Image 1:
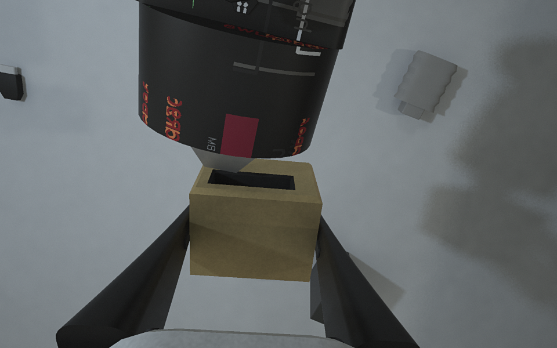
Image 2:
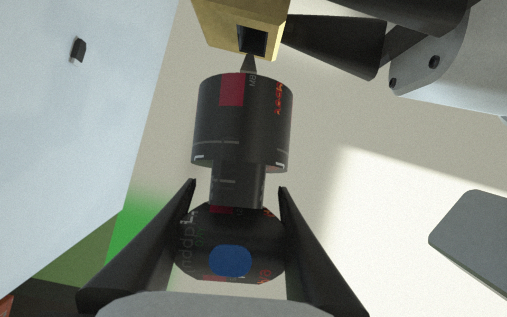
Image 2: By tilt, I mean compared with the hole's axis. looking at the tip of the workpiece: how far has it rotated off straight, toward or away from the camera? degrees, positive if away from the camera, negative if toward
+7.6°

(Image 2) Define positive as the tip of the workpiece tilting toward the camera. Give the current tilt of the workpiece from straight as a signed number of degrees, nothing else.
-7.6

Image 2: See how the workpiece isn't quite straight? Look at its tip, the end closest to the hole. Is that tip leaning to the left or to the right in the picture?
Left

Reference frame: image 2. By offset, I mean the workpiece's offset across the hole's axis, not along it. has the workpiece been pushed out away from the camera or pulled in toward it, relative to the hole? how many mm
pushed out away from the camera, 12 mm
